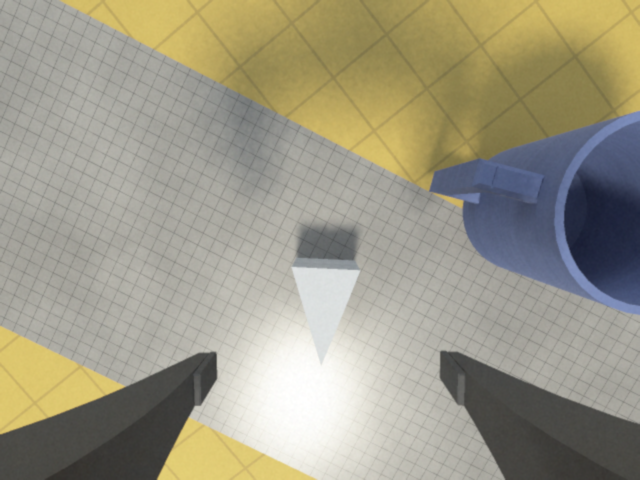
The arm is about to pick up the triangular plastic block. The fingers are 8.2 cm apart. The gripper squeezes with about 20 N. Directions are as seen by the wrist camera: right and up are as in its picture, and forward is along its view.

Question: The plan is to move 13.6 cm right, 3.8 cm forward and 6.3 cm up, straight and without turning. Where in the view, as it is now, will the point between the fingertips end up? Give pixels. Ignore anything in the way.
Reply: [618, 202]

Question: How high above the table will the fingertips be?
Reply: 6.6 cm

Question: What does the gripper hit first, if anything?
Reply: The mug

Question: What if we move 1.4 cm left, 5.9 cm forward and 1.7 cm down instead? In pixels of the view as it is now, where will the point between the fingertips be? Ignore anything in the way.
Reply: [299, 361]

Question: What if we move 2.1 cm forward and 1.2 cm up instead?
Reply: [327, 319]

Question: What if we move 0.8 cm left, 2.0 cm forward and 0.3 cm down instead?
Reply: [308, 355]
